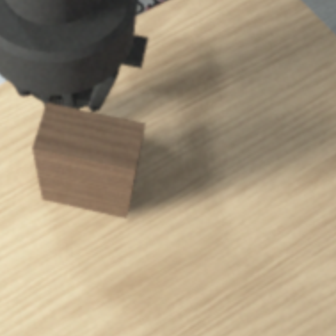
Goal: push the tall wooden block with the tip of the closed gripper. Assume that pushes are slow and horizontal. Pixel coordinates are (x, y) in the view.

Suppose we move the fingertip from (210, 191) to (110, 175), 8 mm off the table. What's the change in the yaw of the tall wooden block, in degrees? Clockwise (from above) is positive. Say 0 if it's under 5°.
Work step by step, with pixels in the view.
In the view, it goes mostly left.
The center of mass is at (89, 164). Projected to the push's height, it's at (89, 184).
The push's line passes above the center of mass.
Pushing left, above the center of mass, turns it counterclockwise.
Answer: -15
